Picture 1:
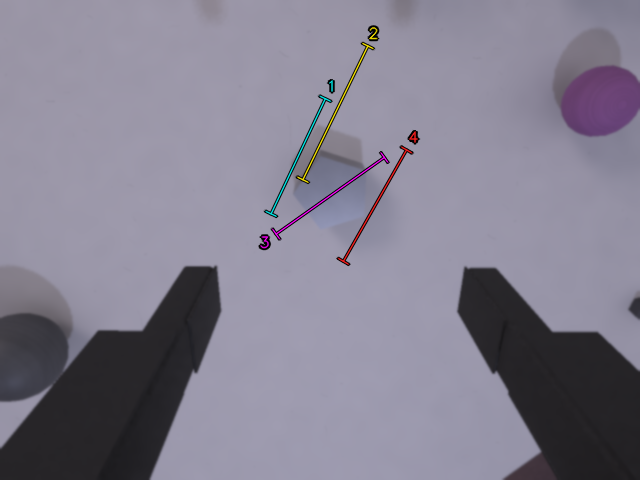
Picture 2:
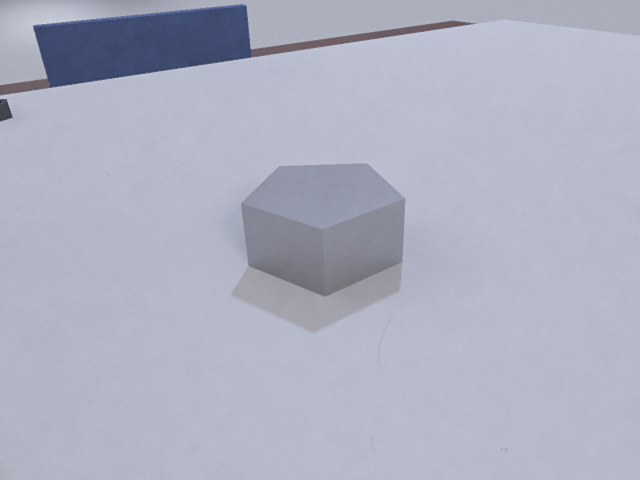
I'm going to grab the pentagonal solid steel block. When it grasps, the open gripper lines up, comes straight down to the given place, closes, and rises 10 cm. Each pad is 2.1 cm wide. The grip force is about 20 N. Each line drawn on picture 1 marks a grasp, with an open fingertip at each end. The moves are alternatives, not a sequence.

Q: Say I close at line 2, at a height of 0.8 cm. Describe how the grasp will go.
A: A finger hits the pentagonal solid steel block on the way in.

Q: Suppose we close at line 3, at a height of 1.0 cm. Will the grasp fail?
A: No
